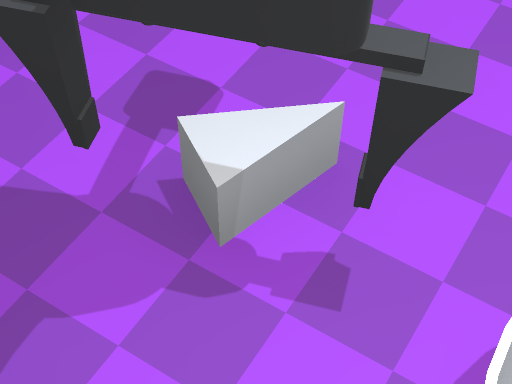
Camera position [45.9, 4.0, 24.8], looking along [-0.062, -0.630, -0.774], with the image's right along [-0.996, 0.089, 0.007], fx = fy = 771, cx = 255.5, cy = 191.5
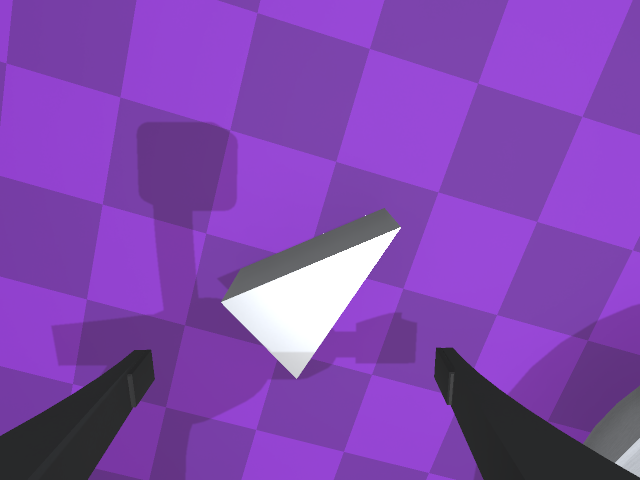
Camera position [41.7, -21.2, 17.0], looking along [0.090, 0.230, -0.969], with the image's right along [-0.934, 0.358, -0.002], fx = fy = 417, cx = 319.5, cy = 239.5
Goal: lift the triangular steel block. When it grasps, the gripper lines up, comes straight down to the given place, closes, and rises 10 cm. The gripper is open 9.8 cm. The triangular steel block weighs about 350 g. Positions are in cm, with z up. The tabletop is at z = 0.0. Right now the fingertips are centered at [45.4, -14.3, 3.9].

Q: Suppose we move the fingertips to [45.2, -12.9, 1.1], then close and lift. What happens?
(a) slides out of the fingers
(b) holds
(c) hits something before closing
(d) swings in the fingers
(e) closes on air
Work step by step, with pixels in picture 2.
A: Open fingertips: [196, 353] and [428, 351]
Their height above the table: 1.1 cm
Way in: clear.
The fingers overlap it by 2.6 cm from their tips.
They meet a corner or a slope.
That's too steep for friction to hold.
Answer: a

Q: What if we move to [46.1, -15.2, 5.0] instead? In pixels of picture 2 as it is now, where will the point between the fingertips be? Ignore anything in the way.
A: [259, 362]

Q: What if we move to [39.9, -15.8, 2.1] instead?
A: [418, 254]
